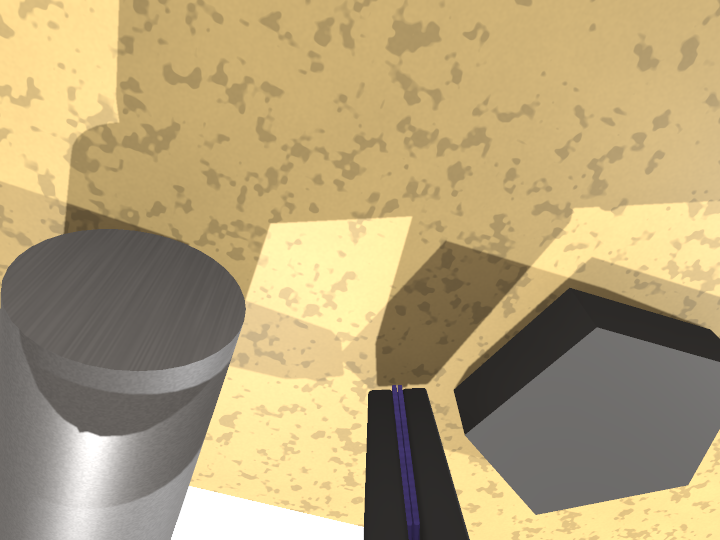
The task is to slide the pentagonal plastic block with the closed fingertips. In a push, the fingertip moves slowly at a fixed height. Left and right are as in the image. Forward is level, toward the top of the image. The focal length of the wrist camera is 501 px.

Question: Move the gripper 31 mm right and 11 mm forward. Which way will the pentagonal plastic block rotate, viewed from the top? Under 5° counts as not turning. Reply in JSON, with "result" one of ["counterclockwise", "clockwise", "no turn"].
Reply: {"result": "clockwise"}

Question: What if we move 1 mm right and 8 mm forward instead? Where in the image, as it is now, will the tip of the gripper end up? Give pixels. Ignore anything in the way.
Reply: (403, 382)
